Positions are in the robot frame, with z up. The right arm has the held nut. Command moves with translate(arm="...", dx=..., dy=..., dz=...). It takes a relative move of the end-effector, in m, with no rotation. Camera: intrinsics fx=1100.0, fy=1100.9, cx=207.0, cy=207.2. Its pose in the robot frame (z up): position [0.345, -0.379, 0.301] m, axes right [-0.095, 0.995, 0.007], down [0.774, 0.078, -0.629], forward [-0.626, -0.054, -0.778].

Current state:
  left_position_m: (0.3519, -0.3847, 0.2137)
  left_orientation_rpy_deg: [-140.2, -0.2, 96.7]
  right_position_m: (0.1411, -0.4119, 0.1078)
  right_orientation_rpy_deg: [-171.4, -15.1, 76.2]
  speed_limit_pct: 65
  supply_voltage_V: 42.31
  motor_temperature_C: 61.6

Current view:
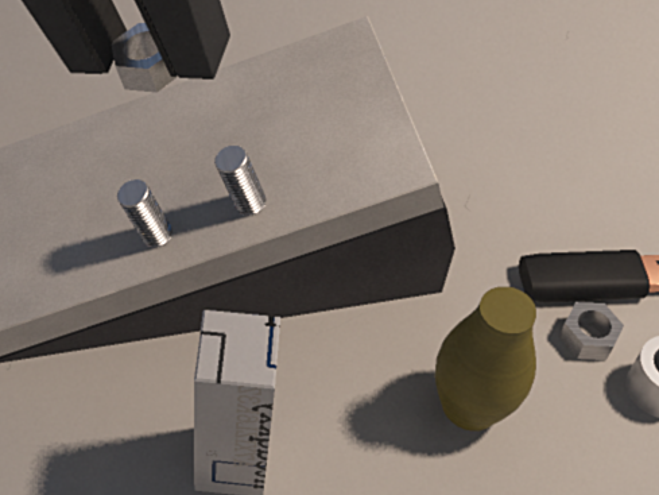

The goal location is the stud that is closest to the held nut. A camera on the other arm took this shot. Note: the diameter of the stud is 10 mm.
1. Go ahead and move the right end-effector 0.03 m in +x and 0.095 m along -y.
translate(arm="right", dx=0.0300, dy=-0.0950, dz=0.0000)
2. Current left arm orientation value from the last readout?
[-140.2, -0.2, 96.7]
